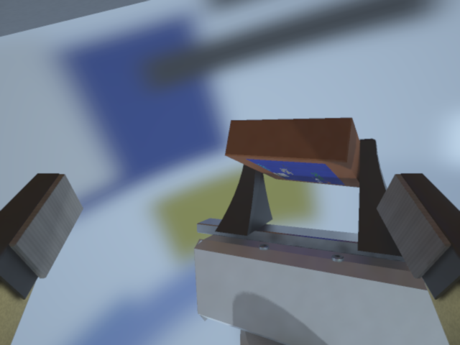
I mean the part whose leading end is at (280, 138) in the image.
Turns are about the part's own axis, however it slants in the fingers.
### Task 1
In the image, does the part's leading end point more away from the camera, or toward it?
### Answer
Toward
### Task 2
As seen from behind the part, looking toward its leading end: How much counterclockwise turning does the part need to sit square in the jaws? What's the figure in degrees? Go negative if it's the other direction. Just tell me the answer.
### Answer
-5
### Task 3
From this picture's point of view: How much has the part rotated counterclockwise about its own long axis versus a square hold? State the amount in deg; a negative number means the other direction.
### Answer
-5
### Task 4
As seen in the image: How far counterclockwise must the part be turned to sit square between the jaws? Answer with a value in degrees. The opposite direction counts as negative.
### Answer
5
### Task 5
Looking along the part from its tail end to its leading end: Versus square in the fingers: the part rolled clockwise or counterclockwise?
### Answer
Counterclockwise
